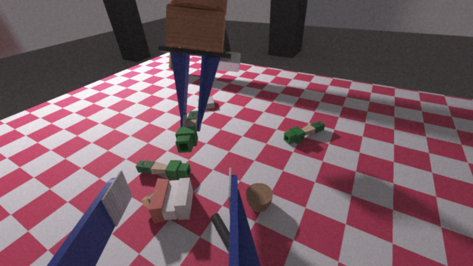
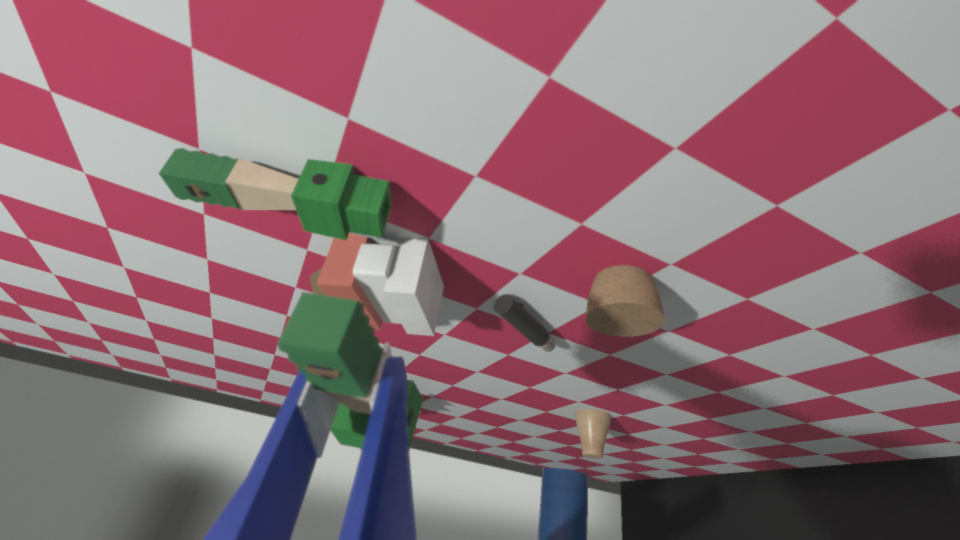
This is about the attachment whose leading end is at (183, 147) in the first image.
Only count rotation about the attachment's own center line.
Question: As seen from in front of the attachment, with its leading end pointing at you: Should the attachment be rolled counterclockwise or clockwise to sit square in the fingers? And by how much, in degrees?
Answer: 11.2 degrees clockwise
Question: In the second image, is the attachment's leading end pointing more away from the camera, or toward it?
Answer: Away
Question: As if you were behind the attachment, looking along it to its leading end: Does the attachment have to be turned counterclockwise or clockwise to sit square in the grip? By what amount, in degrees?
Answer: 11.2 degrees counterclockwise
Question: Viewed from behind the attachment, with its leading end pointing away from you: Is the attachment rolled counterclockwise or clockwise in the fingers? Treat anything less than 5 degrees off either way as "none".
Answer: Clockwise
